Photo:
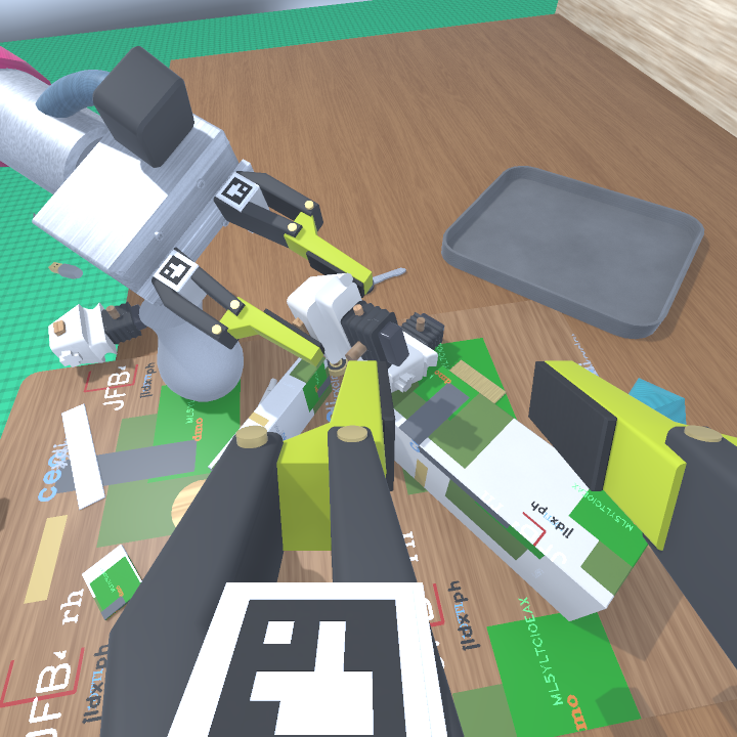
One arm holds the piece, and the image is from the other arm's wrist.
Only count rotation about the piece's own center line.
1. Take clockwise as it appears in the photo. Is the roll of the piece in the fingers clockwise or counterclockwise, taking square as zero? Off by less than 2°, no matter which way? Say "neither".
Clockwise
